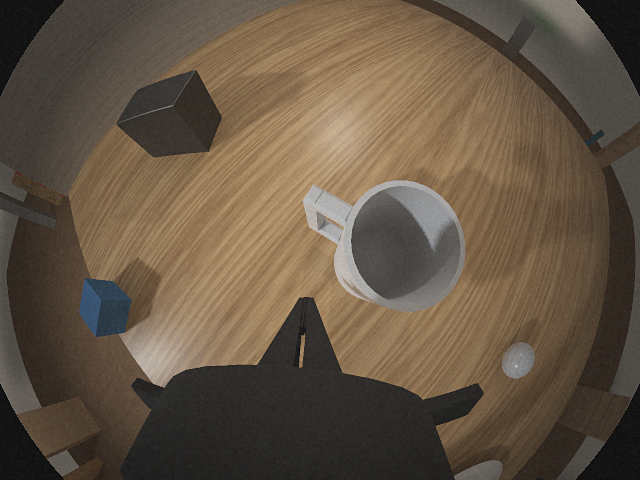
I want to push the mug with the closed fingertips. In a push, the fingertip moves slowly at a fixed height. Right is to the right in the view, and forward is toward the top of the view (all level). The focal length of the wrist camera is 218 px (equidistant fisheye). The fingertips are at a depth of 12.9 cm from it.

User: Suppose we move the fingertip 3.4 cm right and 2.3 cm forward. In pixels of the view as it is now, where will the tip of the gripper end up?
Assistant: [362, 262]

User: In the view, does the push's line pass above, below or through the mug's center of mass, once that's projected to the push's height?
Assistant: Through it

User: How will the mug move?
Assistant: It slides along with almost no turn.
